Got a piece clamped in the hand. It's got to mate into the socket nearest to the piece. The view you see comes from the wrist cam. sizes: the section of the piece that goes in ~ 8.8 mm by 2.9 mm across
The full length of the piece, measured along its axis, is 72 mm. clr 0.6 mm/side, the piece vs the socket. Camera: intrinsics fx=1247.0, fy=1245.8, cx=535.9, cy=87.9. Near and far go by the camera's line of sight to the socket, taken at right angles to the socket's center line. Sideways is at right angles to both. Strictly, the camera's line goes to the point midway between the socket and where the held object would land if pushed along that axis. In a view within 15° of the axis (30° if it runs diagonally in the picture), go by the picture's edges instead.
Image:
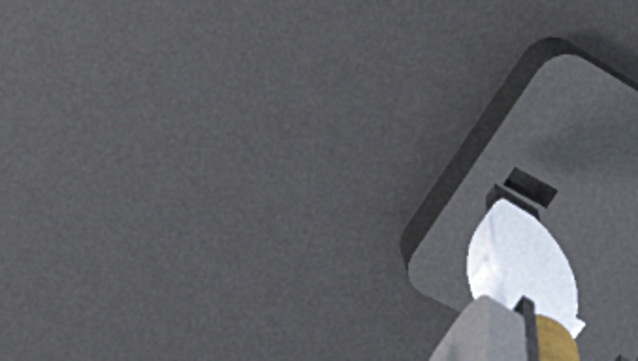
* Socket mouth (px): (530, 187)
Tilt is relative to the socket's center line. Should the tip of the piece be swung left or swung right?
It should be swung left.
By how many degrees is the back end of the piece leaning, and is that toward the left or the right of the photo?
8°, toward the left.
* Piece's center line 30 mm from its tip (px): (522, 283)
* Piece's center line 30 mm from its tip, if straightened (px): (558, 289)
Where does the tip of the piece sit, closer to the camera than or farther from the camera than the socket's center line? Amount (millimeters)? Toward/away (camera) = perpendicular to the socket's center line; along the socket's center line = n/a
Closer, 7.2 mm
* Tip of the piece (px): (511, 202)
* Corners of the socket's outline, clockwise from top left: (514, 166), (558, 190), (546, 208), (502, 184)
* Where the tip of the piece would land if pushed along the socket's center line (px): (493, 168)
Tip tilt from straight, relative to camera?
7° away from the camera.
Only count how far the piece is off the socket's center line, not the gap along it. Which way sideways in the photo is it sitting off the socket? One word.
left
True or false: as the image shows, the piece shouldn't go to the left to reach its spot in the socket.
True
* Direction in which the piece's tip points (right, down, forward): [-0.07, -0.31, 0.95]
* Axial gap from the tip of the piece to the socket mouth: 14.2 mm
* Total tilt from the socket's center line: 11°
